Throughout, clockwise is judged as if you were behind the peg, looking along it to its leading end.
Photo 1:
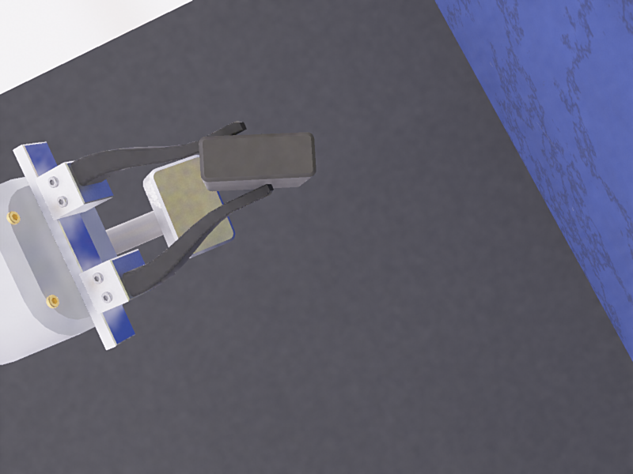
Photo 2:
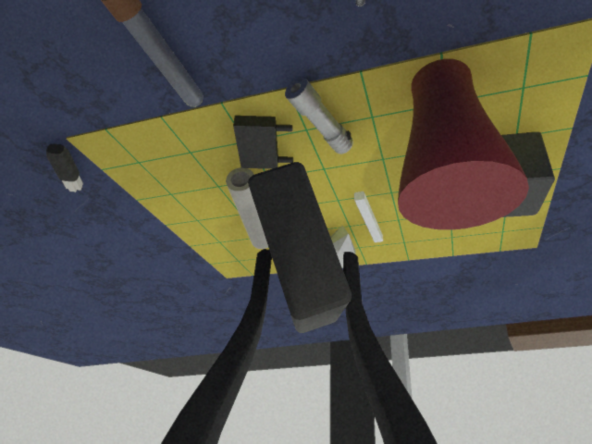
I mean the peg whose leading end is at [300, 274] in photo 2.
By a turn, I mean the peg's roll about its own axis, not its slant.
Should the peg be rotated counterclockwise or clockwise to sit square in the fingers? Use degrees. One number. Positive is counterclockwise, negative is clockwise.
-20.7

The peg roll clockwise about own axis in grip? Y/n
no
